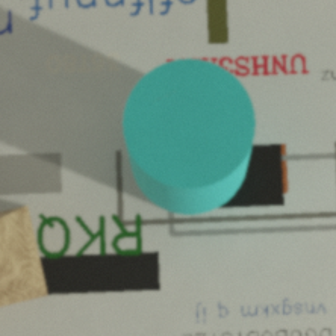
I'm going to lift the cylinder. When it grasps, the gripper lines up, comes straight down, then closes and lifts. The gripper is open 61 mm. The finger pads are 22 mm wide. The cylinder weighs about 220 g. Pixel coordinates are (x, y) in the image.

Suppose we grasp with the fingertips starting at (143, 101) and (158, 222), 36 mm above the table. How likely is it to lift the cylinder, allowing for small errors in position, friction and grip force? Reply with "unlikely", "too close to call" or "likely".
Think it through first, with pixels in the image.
Way in: a finger hits the cylinder at (146, 73).
Answer: unlikely
